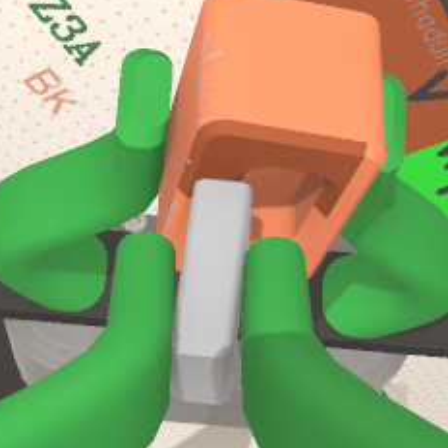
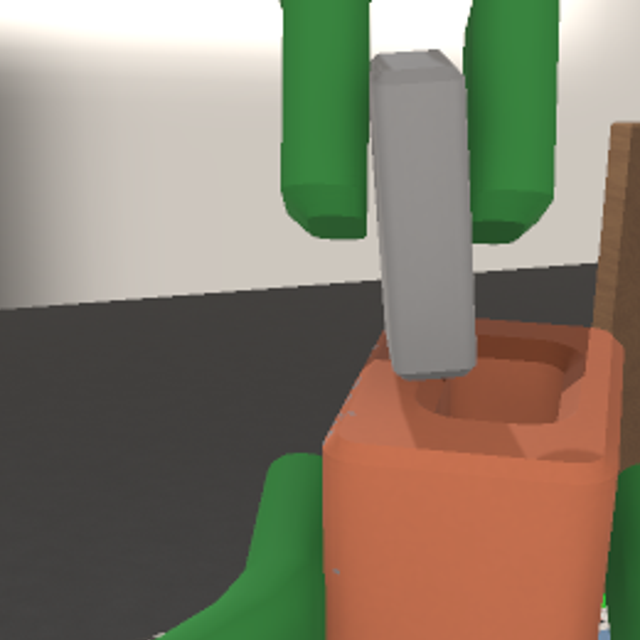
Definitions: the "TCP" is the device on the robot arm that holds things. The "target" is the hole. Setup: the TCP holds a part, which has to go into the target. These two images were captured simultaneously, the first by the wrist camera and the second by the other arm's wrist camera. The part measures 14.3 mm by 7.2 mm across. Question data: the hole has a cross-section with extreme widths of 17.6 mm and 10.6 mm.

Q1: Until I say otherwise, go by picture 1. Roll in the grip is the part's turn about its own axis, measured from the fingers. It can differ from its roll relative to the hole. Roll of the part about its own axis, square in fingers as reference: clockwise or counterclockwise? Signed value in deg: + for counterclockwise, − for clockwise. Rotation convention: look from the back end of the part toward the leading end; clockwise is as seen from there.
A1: 3
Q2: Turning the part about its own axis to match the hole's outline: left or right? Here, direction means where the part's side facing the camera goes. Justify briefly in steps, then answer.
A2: Across its leading end, its midline runs from (203,207) to (244,211)
Matched to the hole, that would run from (203,204) to (243,214)
So it's rolled about 13° left
Answer: right
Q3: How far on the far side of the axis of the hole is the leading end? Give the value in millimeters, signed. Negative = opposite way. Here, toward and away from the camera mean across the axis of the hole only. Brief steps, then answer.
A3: Picture 1: leading end at (223,209), hole at (271,216)
Picture 2: leading end at (429,356), hole at (502,376)
Let g be the gap along the axis, d the offset away from picture 1's camera, and s the offset to the right in picture 1
s ≈ -6.3 mm
In picture 1 it looks -0.9 mm out along the axis: 0.83 g + 0.55 d + 0.02 s = -0.9
In picture 2 it looks 1.4 mm out along the axis: 0.93 g - 0.35 d + 0.06 s = 1.4
Solving: g = 0.9 mm, d = -2.7 mm
Answer: -2.7
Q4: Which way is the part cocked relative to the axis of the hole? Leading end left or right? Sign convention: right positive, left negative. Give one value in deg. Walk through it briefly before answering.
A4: Leading end at (223,209)
20 mm back along its center line: (204,344)
If it were straight, that would be at (219,348)
The difference has a component of 14.3 px left
At about 8.26 px/mm, that's 14.3 / 8.26 = 1.7 mm
Its back end leans asin(1.7 / 20) = 5° that way, so its leading end points right
Answer: 5
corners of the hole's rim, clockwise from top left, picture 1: (250,172), (331,184), (290,255), (217,245)
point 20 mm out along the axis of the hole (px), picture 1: (270,353)
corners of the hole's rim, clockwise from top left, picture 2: (456,338), (567,347), (556,419), (429,408)
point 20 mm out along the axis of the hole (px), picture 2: (518,142)
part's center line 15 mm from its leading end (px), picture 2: (419,185)
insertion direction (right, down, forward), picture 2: [-0.03, 0.86, 0.51]
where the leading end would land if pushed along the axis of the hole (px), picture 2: (429,365)
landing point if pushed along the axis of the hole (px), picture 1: (223,204)
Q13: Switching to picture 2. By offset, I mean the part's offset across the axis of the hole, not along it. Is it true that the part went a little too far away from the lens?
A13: Yes
